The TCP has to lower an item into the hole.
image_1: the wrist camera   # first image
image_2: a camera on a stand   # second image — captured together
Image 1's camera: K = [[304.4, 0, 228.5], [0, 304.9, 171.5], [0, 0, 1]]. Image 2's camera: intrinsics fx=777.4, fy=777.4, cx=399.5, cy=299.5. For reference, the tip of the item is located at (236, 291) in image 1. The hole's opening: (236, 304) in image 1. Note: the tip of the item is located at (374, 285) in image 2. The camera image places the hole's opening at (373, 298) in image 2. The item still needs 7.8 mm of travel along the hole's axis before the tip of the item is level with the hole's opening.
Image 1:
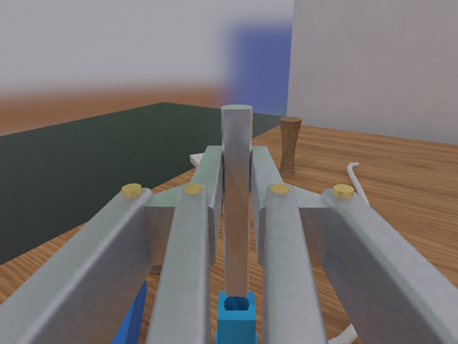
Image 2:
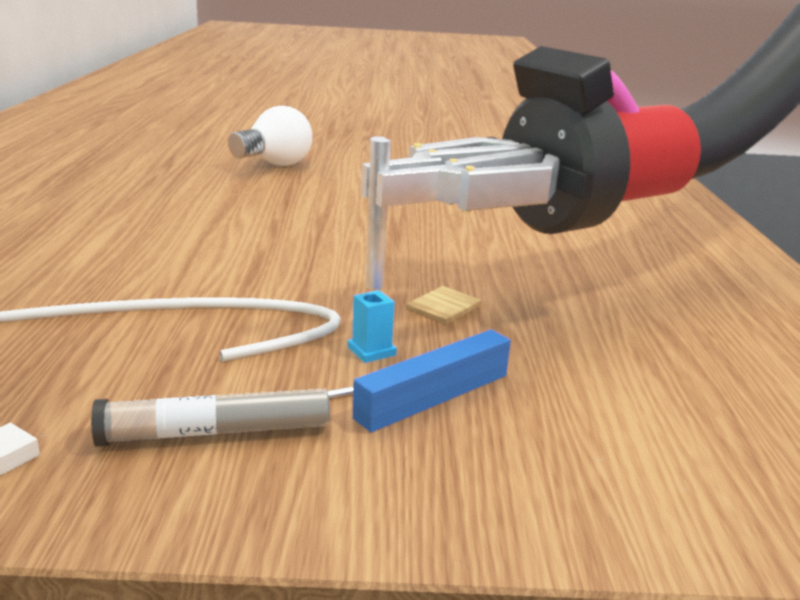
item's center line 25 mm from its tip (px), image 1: (236, 244)
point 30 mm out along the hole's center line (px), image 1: (236, 249)
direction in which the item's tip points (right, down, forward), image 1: [0.01, 0.92, 0.39]
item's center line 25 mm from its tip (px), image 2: (376, 243)
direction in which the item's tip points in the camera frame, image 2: [-0.05, 0.91, 0.42]
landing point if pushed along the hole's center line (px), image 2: (374, 298)
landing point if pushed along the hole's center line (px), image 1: (236, 304)
